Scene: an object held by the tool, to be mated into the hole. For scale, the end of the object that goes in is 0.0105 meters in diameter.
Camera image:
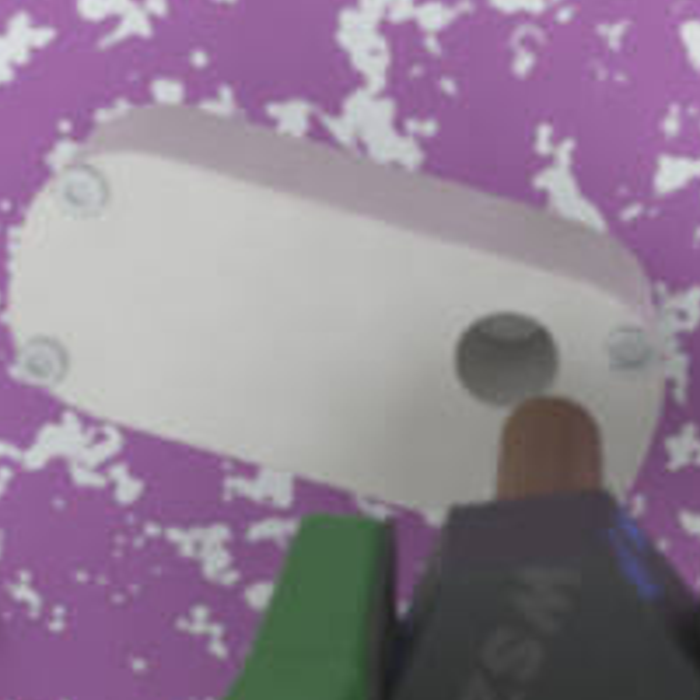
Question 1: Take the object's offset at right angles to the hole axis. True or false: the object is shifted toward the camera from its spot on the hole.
False
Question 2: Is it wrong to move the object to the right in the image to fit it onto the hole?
Yes
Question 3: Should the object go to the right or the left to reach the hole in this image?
The left
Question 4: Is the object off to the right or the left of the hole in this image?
The right
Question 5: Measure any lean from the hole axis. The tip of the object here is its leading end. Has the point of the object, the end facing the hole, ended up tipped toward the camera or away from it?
Away from it
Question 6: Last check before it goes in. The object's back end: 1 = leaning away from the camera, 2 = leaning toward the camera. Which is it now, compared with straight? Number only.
2
